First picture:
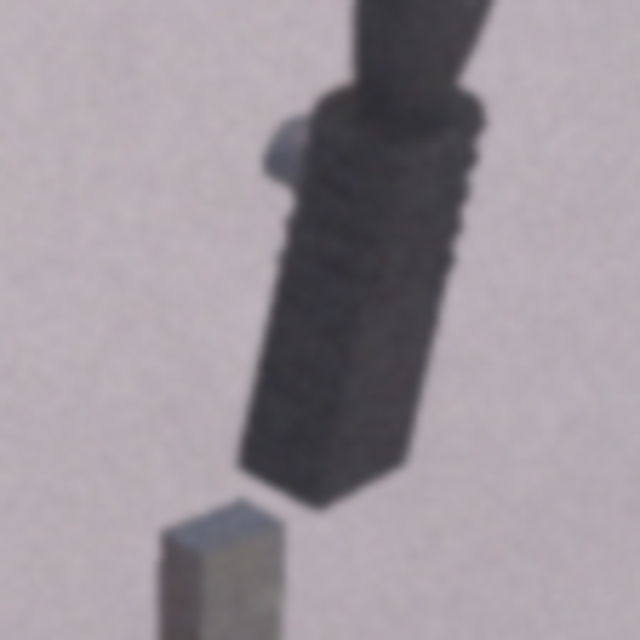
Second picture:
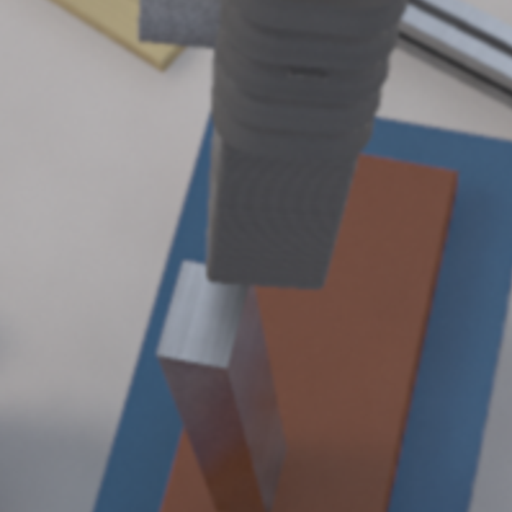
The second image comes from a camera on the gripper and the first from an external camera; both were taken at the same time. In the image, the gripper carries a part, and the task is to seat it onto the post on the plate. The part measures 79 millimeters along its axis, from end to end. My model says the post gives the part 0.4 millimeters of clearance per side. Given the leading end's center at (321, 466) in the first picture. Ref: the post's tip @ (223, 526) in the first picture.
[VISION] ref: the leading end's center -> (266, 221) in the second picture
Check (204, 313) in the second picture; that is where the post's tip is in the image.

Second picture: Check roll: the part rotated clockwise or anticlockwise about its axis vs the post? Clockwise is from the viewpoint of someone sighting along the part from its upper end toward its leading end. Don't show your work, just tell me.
anticlockwise
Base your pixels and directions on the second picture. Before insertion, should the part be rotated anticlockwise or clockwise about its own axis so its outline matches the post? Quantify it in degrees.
clockwise, 12 degrees
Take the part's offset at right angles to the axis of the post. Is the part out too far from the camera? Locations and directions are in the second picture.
Yes
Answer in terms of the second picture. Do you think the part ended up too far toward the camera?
No
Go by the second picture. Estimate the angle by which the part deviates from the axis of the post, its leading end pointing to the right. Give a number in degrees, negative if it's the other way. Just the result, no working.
-10
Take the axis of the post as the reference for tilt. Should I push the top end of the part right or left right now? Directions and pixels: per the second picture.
Left
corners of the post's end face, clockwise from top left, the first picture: (159, 530), (243, 497), (286, 522), (203, 555)
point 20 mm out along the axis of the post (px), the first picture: (229, 341)
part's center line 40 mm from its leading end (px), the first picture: (399, 112)
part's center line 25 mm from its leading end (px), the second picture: (295, 57)
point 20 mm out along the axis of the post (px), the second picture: (175, 210)
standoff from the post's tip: 6 mm
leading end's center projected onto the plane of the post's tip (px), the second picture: (271, 248)
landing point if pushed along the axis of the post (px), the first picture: (319, 517)
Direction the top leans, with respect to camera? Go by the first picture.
Toward the camera.
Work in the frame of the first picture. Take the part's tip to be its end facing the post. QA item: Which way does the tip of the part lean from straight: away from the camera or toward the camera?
The tip leans 5° away from the camera.
